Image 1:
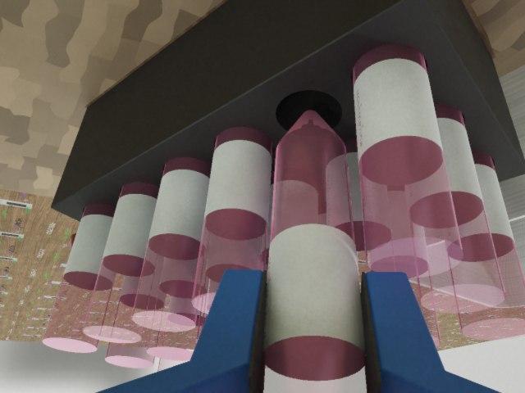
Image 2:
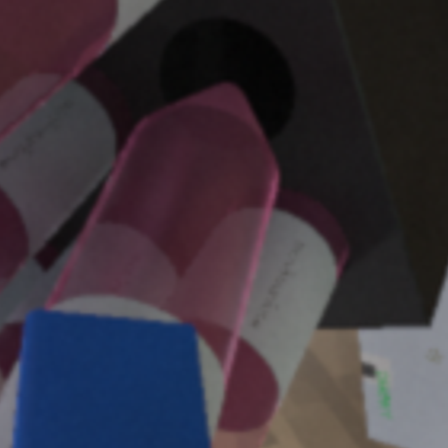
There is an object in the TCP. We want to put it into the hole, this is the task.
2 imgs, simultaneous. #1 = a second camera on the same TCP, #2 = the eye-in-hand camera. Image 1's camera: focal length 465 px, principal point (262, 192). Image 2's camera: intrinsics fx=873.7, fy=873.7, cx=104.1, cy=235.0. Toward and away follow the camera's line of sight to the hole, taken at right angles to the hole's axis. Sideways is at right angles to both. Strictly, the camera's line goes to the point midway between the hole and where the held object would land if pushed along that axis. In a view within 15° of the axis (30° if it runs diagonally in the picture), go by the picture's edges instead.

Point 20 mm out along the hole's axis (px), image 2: (169, 154)
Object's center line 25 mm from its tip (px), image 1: (311, 171)
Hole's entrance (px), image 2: (225, 86)
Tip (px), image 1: (310, 116)
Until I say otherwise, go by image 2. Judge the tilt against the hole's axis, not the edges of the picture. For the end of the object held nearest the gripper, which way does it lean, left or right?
right
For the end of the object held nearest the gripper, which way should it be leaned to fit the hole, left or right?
left
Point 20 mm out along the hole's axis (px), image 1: (308, 164)
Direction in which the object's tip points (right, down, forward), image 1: [0.06, -0.72, 0.69]
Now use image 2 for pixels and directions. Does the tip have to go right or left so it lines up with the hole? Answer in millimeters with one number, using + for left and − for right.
1.3
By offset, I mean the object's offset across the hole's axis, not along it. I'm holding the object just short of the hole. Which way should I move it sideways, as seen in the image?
Left.
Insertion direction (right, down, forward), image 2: [0.46, -0.56, 0.69]
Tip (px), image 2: (226, 98)
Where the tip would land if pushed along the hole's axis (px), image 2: (231, 92)
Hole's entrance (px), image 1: (308, 114)
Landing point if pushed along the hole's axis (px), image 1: (310, 111)
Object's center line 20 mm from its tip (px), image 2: (196, 180)
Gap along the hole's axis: 2.0 mm
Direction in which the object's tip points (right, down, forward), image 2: [0.29, -0.63, 0.72]
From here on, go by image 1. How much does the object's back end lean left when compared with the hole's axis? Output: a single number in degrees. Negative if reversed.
-0.6
